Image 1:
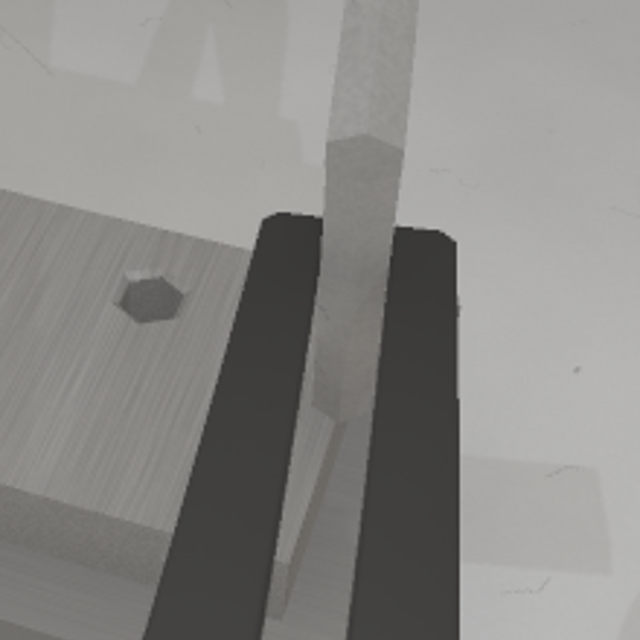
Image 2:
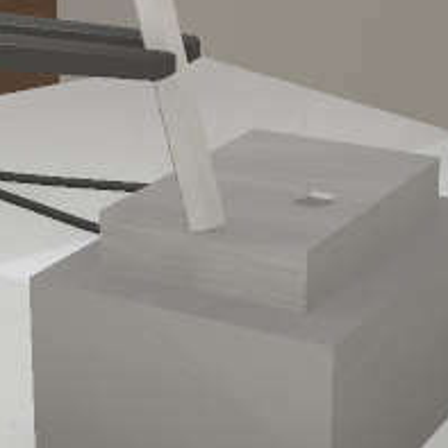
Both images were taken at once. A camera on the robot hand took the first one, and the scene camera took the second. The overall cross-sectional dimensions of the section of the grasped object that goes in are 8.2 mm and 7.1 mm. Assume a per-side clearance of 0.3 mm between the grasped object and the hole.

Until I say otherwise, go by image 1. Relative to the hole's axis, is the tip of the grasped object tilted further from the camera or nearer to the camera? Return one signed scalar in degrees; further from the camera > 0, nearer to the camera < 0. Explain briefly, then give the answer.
Tip at (342, 395)
50 mm back along its center line: (363, 181)
If it were straight, that would be at (380, 90)
The difference has a component of 80.7 px nearer to the camera
At about 6.64 px/mm, that's 80.7 / 6.64 = 12.2 mm
Its upper end leans asin(12.2 / 50) = 14° that way, so its tip points further from the camera
=> 14
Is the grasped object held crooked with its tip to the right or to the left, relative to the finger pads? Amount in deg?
Right, 1°
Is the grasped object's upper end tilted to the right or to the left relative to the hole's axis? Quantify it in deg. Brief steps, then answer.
Tip at (342, 395)
50 mm back along its center line: (363, 181)
If it were straight, that would be at (380, 90)
The difference has a component of 18.7 px to the left
At about 9.94 px/mm, that's 18.7 / 9.94 = 1.9 mm
Its upper end leans asin(1.9 / 50) = 2° that way, so its tip points to the right
=> Left, 2°
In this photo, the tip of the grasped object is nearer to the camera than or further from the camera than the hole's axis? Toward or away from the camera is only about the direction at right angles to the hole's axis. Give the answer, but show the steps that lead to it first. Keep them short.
Image 1: tip at (342, 395), hole at (151, 295)
Image 2: tip at (207, 227), hole at (313, 199)
Let g be the gap along the axis, d the offset away from image 1's camera, and s the offset to the right in image 1
s ≈ 25.1 mm
In image 1 it looks -12.9 mm out along the axis: 0.67 g + 0.74 d - 0.07 s = -12.9
In image 2 it looks -6.1 mm out along the axis: 0.94 g - 0.06 d - 0.32 s = -6.1
Solving: g = 1.0 mm, d = -16.0 mm
=> Nearer
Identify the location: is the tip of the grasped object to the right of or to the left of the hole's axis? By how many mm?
Right, 25.1 mm
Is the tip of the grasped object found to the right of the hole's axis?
Yes
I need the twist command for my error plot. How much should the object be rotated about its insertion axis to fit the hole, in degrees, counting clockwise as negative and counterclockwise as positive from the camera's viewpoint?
-8°
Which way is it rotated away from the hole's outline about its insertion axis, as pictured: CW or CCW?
CCW
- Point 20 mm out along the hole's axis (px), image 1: (151, 186)
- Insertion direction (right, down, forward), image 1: [-0.02, 0.82, 0.57]
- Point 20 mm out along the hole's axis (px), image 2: (315, 107)
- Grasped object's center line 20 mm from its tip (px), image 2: (184, 131)
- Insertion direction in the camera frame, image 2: [0.02, 0.96, 0.29]
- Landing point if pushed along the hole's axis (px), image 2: (207, 232)
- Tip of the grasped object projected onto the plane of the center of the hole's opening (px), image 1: (341, 400)
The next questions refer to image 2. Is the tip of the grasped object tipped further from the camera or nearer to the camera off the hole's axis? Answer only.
Nearer
